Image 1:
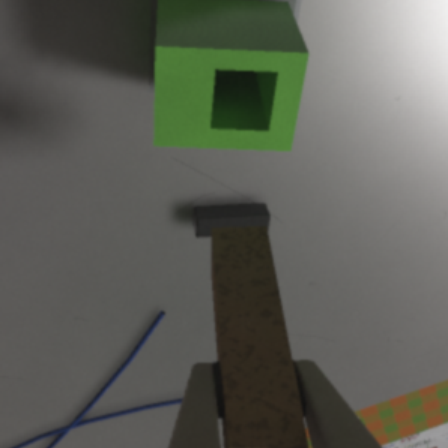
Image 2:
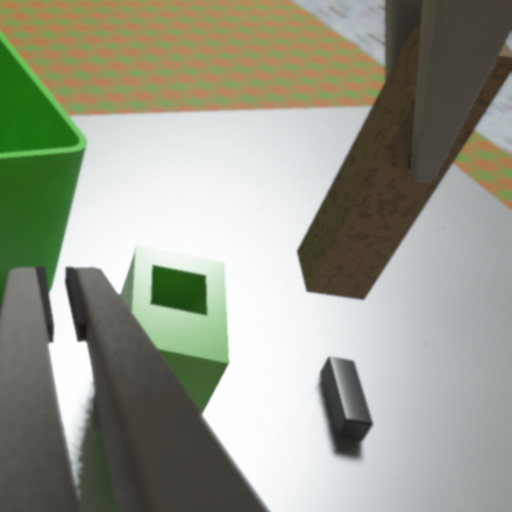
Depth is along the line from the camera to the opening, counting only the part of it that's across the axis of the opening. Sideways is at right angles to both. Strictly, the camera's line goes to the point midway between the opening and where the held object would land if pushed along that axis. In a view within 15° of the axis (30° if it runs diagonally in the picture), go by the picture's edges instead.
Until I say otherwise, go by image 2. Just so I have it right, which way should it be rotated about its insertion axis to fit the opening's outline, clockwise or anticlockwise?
Clockwise
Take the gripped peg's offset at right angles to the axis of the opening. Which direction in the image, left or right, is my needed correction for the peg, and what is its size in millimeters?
Left, 36.3 mm
